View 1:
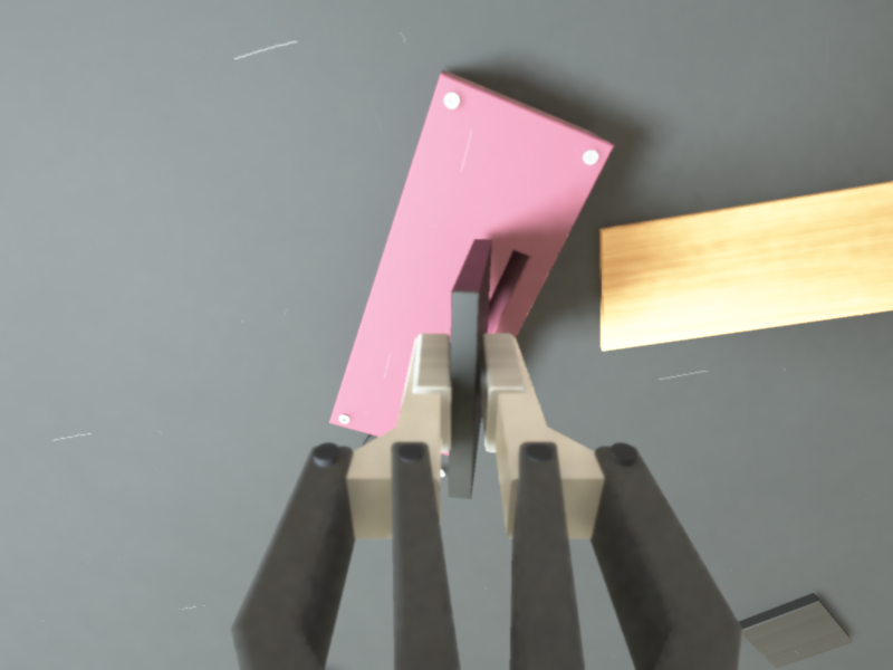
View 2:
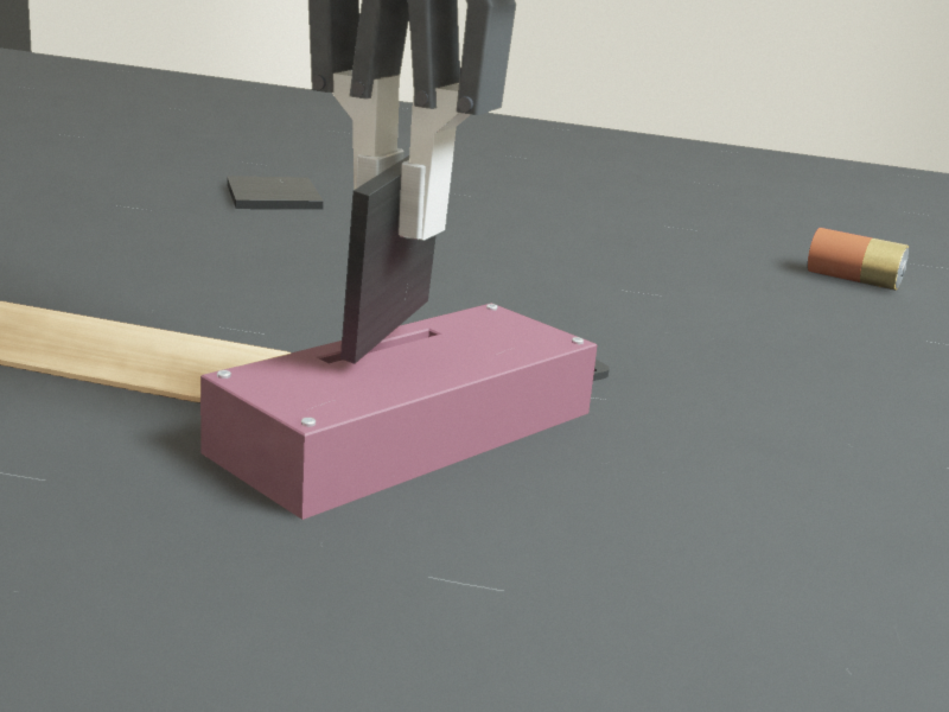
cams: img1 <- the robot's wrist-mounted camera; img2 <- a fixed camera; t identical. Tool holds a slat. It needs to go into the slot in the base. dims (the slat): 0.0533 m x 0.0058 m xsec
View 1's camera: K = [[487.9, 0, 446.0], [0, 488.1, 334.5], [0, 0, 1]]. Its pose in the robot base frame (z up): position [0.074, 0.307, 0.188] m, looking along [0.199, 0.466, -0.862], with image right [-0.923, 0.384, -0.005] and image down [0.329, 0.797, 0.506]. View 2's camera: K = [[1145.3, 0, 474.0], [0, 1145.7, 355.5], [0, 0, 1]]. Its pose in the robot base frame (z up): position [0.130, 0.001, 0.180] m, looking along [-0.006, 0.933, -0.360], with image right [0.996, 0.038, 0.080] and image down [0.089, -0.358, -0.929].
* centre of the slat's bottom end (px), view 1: (480, 315)
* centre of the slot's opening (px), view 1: (491, 317)
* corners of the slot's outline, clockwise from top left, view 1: (513, 250), (529, 256), (472, 375), (457, 371)
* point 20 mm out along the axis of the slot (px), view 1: (495, 346)
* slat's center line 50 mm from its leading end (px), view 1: (467, 379)
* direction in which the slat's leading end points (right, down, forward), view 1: [0.13, -0.36, 0.92]
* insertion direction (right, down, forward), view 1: [0.01, -0.51, 0.86]
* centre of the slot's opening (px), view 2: (381, 345)
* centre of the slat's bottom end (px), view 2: (386, 328)
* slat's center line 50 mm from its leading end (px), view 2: (398, 202)
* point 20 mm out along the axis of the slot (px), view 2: (384, 293)
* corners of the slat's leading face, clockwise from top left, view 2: (340, 359), (414, 296), (428, 301), (354, 364)
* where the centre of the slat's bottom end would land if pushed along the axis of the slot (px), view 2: (385, 352)
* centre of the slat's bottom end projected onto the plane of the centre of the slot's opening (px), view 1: (478, 303)
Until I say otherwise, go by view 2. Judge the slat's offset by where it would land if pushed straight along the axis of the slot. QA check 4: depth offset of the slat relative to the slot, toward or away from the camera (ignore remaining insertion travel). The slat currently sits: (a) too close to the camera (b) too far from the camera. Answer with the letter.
a
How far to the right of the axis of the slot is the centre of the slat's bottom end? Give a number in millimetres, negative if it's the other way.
1.5
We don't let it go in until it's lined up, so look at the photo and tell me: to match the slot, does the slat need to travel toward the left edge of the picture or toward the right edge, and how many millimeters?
Toward the left edge, 1.5 mm
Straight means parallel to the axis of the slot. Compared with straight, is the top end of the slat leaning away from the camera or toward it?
Toward
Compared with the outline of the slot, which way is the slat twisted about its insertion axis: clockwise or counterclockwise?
It's twisted counterclockwise.
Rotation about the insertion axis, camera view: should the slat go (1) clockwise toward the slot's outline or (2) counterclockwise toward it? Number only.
1
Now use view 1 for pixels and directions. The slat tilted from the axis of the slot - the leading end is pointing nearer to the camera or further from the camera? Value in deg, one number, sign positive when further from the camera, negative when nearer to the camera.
10.3
